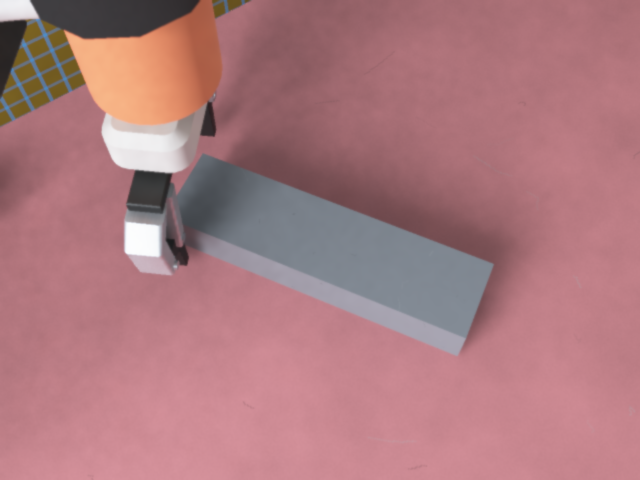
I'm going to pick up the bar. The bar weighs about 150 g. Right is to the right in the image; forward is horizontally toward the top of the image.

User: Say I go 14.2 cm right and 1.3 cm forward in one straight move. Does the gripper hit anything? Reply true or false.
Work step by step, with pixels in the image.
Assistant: Path of the gripper's tip: (190, 193) to (454, 172)
Height above the table: 0.6 cm to 0.6 cm
After 1.6 cm, a finger hits the bar at (220, 254).
Answer: true
